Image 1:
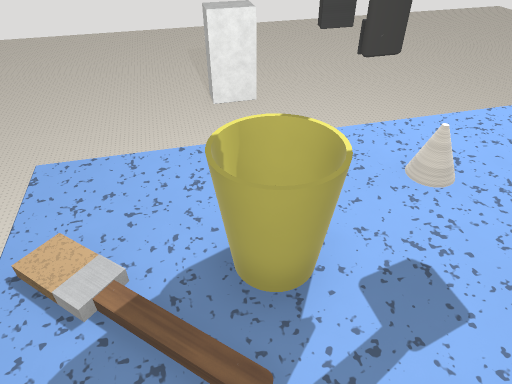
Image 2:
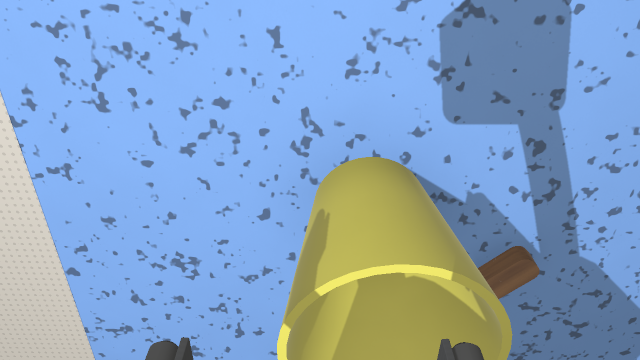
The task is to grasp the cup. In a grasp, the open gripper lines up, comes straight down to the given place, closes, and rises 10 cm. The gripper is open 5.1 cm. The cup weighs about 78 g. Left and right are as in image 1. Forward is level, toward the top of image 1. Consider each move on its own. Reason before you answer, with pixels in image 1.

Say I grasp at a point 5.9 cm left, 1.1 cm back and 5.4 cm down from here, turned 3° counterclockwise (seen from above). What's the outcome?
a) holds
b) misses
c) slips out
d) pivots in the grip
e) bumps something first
Open fingertips: (245, 112) and (269, 147)
Their height above the table: 9.2 cm
Way in: clear.
The fingers overlap it by 0.5 cm from their tips.
Width at the pads: 0.6 cm
Once gripped, the pads press on it about 10° from head-on.
Weight: about 78 g
Center of mass: (275, 212), 4.1 cm horizontally from the middle of where it's gripped
The pads can hold that.
Answer: a

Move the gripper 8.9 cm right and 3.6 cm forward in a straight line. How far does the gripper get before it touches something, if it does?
Path of the gripper's tip: (354, 38) to (476, 22)
Height above the table: 14.6 cm to 14.6 cm
Nothing is in the way.
Answer: All the way

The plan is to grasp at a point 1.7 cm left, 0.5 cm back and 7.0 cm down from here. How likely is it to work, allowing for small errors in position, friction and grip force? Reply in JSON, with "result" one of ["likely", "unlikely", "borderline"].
Open fingertips: (304, 128) and (331, 164)
Their height above the table: 7.6 cm
Way in: a finger hits the cup at (344, 135).
Answer: {"result": "unlikely"}

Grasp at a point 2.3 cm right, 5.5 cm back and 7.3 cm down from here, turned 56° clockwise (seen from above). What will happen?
Open fingertips: (373, 212) and (411, 173)
Their height above the table: 7.3 cm
Way in: clear.
Between the pads: nothing. They close 0.8 cm to the side of it.
Answer: The fingers miss it, and close on air.

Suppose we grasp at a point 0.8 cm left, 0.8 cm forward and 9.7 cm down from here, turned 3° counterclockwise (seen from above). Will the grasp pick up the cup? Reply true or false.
Open fingertips: (309, 151) and (337, 186)
Their height above the table: 4.9 cm
Way in: a finger hits the cup at (333, 128).
Answer: false
